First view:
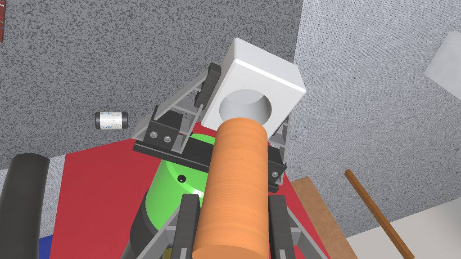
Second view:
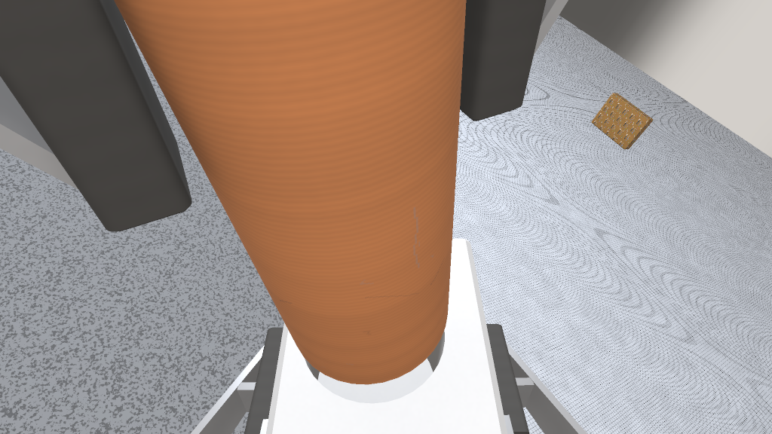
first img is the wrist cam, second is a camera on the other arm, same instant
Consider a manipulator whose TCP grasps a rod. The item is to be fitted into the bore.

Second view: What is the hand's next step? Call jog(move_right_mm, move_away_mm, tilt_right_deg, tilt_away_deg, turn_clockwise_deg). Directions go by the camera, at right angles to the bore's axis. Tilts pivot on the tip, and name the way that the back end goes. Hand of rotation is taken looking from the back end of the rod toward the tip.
jog(0.5, 4.1, 4, 2, 0)
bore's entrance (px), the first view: (245, 111)
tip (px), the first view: (241, 137)
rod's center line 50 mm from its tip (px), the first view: (231, 241)
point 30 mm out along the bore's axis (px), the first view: (247, 155)
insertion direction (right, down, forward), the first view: [0.02, -0.67, 0.74]
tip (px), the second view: (368, 305)
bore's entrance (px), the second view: (373, 330)
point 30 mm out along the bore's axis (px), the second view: (367, 221)
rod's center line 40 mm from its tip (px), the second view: (318, 69)
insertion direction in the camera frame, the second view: [0.01, 0.69, 0.73]
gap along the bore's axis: 15.3 mm
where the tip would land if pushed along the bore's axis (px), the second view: (371, 351)
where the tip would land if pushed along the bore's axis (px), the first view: (241, 116)
